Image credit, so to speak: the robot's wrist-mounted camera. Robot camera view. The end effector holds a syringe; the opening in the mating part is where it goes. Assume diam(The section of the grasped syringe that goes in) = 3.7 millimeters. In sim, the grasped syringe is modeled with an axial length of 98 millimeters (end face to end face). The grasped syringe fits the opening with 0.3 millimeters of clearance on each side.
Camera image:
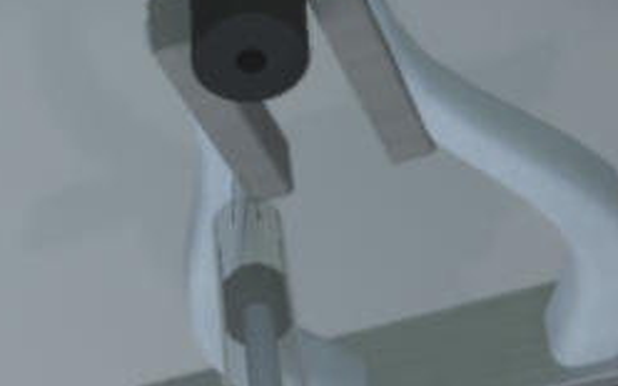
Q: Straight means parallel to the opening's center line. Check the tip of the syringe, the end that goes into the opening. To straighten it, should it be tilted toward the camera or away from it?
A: Toward the camera
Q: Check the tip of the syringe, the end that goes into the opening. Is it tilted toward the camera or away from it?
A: Away from it
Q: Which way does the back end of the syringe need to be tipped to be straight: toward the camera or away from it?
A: The back end needs to be tipped away from the camera.
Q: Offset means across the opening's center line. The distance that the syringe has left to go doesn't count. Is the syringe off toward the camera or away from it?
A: away
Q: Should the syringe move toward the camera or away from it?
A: toward
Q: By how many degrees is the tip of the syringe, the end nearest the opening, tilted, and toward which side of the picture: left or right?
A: 2° to the left
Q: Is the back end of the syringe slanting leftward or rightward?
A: It slants rightward.
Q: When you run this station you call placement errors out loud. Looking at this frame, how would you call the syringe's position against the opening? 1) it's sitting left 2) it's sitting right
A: 1
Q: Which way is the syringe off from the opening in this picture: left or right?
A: left
